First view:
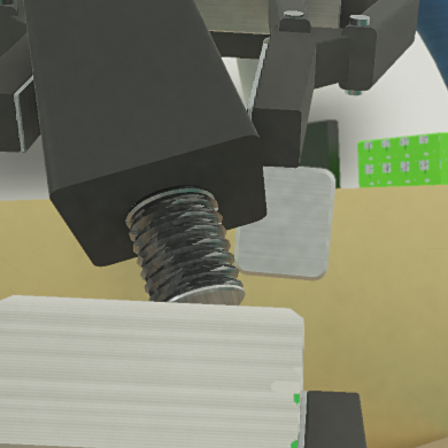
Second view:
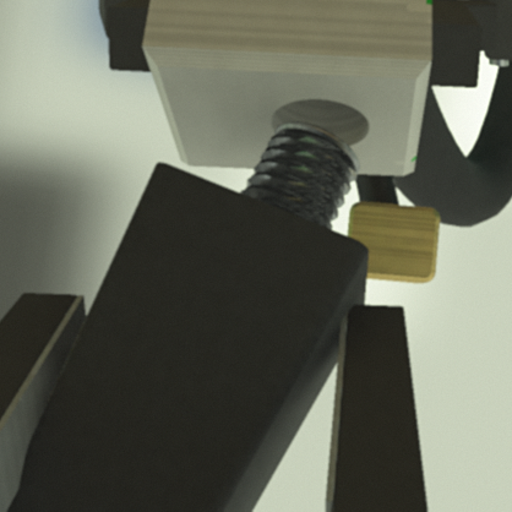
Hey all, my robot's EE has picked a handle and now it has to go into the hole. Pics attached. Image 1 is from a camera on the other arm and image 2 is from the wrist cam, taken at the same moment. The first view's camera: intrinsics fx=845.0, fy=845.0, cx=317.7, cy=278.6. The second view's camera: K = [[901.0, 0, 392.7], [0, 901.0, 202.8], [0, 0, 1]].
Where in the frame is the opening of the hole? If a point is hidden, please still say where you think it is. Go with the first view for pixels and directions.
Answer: (198, 335)
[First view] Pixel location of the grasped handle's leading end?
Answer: (201, 309)
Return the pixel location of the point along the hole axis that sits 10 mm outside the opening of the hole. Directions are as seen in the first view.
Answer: (203, 277)
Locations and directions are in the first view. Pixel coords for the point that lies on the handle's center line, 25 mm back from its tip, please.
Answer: (161, 178)
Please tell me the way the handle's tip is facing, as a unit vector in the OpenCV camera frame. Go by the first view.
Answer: [0.32, 0.90, -0.31]
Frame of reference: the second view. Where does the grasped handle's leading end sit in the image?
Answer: (318, 148)
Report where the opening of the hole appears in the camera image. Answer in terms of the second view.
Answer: (320, 125)
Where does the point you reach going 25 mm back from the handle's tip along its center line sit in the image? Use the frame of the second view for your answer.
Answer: (252, 277)
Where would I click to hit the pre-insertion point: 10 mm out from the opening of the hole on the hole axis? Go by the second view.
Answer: (316, 178)
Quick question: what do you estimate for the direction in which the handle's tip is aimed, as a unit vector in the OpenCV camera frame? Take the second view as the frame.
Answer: [0.38, -0.83, 0.41]
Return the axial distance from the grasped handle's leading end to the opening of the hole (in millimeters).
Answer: 4.4
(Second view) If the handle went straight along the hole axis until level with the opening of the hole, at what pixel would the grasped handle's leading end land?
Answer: (320, 125)
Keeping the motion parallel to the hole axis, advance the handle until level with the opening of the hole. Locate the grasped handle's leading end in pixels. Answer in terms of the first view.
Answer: (198, 335)
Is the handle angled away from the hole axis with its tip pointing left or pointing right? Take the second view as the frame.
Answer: Right
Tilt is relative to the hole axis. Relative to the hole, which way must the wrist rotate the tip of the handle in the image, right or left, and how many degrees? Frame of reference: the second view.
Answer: Left, 21 degrees
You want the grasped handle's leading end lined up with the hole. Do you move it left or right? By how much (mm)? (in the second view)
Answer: 0.0 mm
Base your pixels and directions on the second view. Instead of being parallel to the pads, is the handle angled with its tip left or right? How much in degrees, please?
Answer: 21° right
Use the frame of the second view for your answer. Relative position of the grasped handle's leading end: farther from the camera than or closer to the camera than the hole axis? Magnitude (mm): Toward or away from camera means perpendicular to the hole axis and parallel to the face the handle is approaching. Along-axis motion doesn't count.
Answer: 0.1 mm closer
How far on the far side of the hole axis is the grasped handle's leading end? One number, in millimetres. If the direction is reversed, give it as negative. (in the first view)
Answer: 0.1
